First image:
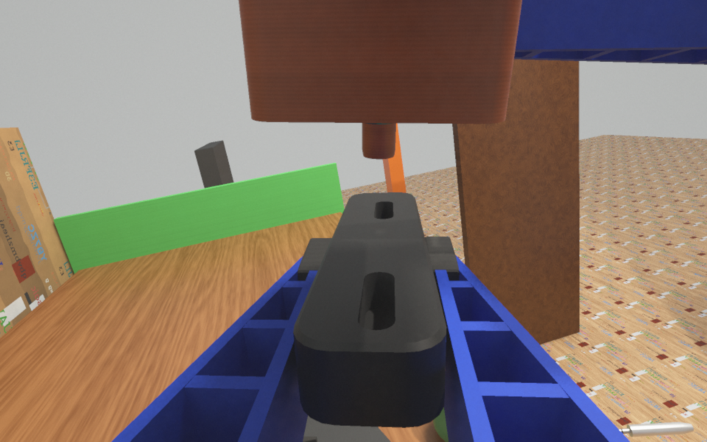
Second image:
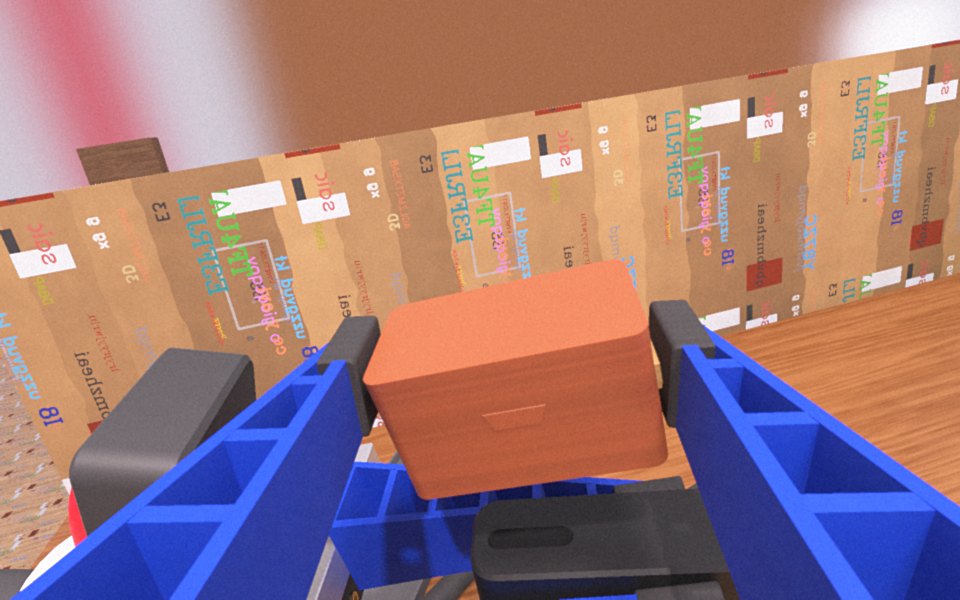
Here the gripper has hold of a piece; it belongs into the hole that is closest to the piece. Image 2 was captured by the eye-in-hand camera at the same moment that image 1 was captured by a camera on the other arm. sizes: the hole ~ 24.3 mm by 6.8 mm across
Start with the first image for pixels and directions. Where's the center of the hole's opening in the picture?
(378, 296)
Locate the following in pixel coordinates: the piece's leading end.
(380, 144)
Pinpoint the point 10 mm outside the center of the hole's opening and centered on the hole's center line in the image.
(376, 250)
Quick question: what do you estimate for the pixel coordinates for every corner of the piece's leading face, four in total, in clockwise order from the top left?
(369, 133), (394, 133), (394, 159), (361, 158)
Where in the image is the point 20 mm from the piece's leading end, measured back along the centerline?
(382, 31)
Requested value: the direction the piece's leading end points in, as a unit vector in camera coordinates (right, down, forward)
[0.01, 0.92, 0.40]
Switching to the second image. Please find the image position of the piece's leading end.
(543, 458)
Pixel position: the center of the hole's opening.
(530, 537)
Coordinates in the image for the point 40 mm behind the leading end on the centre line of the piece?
(504, 329)
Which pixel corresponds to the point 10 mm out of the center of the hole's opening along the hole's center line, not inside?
(525, 511)
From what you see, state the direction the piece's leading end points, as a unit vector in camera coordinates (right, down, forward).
[0.27, 0.85, 0.46]
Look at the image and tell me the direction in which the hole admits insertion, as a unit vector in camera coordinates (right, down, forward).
[0.16, 0.89, 0.43]
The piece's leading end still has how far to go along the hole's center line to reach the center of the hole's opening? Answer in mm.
29 mm
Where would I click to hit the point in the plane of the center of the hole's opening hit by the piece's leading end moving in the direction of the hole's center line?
(554, 539)
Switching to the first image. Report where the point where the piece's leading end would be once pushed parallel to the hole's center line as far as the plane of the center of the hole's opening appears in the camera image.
(383, 281)
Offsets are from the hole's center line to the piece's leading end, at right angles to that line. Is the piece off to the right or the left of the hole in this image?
The right
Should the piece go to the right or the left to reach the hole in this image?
The left
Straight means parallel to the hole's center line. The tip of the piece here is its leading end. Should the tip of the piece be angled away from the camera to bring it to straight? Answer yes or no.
no
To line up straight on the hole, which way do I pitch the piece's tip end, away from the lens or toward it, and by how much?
Toward the lens, 7°
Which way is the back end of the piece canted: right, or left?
It's canted right.
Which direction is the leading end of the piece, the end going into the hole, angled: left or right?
left
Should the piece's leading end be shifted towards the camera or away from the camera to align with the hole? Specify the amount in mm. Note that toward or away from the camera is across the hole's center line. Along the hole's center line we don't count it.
towards, 7 mm
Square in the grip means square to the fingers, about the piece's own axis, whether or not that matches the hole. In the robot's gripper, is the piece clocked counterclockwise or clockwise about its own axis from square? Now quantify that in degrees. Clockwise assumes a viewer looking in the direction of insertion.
clockwise, 1 degree
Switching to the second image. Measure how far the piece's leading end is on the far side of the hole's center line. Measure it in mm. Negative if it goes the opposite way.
-2
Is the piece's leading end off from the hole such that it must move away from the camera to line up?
yes
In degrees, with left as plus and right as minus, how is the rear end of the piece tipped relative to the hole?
+7°
